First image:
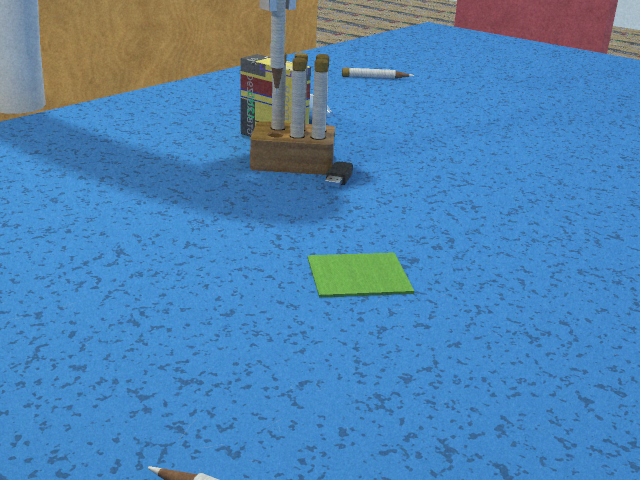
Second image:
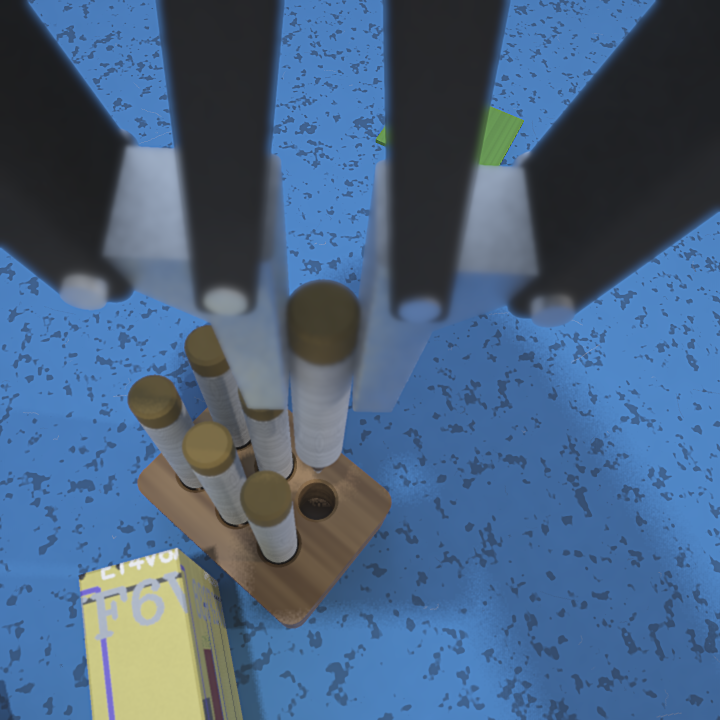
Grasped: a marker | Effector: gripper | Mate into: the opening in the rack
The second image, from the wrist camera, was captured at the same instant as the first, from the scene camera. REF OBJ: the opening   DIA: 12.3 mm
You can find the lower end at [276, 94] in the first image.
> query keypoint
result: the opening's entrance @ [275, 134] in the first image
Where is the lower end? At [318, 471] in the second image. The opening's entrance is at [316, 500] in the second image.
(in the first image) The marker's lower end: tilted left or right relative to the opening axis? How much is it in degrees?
0.0 deg
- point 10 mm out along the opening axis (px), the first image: [276, 123]
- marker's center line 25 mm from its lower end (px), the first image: [277, 64]
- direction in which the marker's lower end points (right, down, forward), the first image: [-0.05, 0.90, 0.44]
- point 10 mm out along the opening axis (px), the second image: [317, 492]
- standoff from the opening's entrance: 34.6 mm
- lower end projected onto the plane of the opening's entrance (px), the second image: [317, 500]
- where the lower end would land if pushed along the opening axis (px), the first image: [275, 134]
